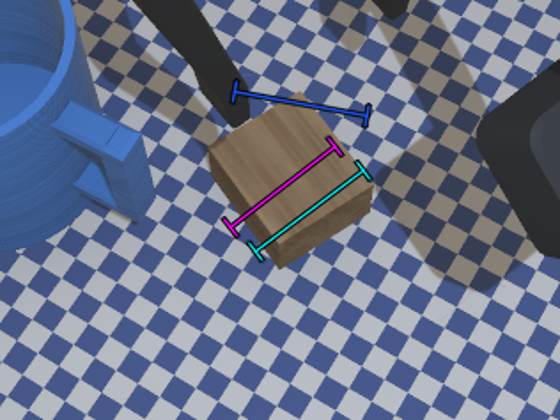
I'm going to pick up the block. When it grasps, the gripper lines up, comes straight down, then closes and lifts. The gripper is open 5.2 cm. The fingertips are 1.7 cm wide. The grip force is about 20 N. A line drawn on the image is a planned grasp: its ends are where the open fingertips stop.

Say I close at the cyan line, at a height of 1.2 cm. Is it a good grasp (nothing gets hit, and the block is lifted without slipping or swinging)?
Yes.
